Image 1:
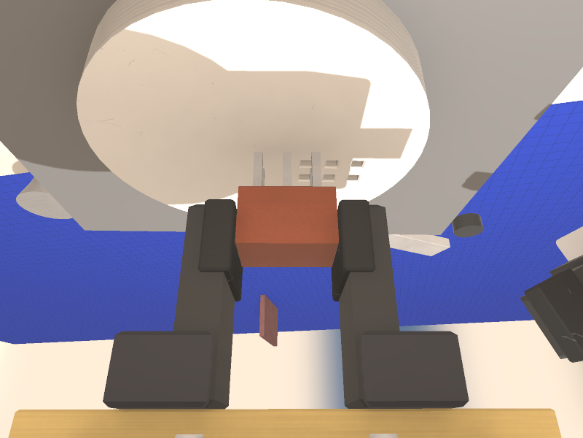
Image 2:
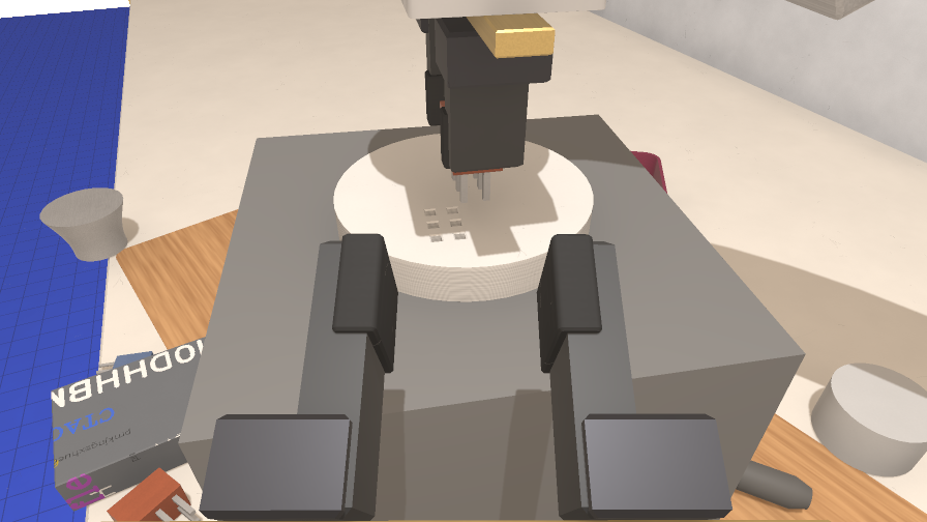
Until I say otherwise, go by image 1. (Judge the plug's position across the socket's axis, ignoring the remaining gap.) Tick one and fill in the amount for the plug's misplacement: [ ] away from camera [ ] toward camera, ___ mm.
Toward camera, 12.7 mm
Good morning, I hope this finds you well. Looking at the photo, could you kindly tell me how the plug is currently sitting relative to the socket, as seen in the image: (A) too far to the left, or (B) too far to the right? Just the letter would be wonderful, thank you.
A
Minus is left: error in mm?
-13.0 mm
